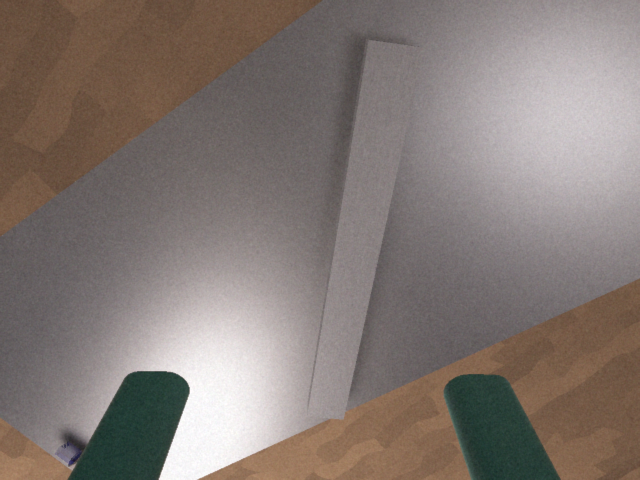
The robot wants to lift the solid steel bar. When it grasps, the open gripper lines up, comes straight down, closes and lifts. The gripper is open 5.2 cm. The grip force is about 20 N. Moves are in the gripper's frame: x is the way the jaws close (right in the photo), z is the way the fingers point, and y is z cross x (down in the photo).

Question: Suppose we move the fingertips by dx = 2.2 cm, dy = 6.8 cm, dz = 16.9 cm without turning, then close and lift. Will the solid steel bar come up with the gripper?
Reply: Yes.
